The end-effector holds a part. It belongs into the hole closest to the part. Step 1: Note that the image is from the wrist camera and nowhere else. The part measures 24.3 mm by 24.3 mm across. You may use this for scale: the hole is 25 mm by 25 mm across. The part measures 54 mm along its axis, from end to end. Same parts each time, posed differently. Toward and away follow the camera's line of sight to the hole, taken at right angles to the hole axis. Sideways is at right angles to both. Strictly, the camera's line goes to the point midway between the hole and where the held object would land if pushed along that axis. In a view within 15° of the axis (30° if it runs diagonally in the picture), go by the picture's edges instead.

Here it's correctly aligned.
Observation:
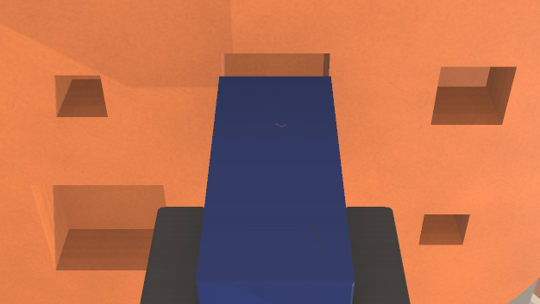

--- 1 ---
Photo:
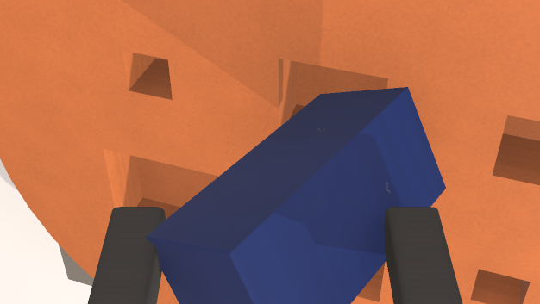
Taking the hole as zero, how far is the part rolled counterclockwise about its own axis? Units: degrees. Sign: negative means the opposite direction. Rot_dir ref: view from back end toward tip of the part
+29.3
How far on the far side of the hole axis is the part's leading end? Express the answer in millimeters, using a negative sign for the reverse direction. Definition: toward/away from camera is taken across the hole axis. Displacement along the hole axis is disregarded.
-3.2
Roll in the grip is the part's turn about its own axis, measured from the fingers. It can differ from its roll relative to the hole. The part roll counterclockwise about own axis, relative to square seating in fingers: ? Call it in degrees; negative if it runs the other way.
+29.3
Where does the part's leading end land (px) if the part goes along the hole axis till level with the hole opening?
(386,121)

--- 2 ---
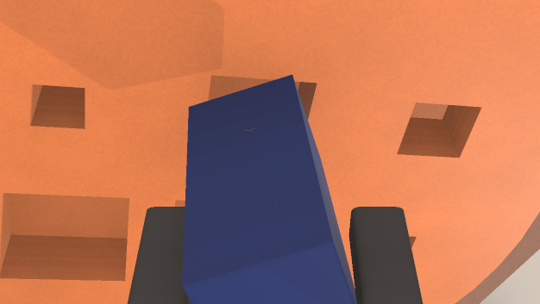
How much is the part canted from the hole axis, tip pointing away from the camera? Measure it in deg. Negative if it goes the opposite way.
+8.4
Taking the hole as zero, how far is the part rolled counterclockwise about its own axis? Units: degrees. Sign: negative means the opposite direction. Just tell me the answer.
+25.5
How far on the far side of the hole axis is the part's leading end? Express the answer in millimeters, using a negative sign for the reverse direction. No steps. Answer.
-3.2
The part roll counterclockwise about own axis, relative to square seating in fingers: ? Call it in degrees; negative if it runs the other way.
+16.9
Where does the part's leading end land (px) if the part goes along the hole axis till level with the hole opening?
(254,110)

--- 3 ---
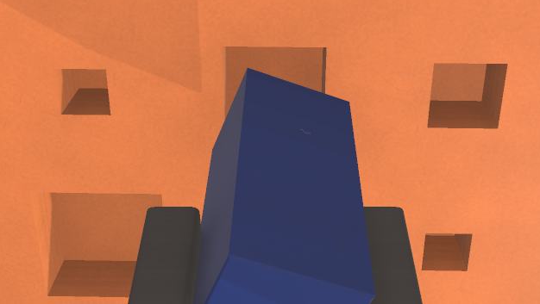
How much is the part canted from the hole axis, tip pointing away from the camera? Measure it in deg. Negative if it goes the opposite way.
-8.4
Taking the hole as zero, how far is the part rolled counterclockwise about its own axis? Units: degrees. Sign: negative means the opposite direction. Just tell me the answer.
-21.1
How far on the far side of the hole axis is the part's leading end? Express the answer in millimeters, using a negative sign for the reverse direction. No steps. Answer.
+2.1
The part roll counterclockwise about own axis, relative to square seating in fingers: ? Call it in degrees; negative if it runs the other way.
-21.1
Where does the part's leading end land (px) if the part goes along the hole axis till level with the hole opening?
(279,102)

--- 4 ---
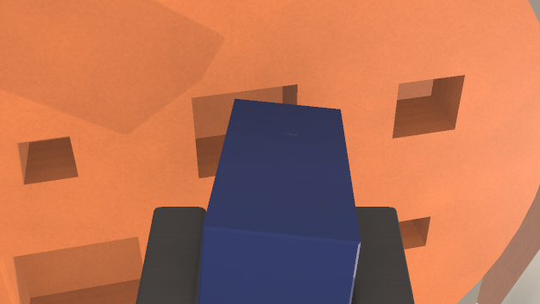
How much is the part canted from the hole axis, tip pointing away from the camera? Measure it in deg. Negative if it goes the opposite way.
+18.0
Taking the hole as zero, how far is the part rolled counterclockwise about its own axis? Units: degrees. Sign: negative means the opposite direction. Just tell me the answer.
-6.9
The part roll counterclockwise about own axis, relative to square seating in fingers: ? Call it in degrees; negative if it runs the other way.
-5.4
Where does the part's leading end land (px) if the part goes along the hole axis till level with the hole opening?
(274,128)

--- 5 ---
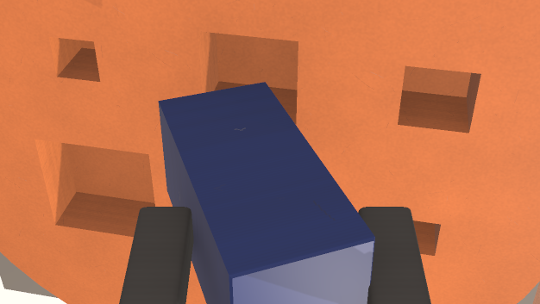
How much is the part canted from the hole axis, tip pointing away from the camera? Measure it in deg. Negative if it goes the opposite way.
+15.8
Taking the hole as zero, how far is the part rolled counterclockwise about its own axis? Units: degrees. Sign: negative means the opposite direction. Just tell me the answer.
0.0
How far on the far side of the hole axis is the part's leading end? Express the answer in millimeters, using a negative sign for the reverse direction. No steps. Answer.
+3.0
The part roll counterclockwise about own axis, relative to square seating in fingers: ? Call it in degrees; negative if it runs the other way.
+0.1
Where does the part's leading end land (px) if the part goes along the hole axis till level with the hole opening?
(237,84)
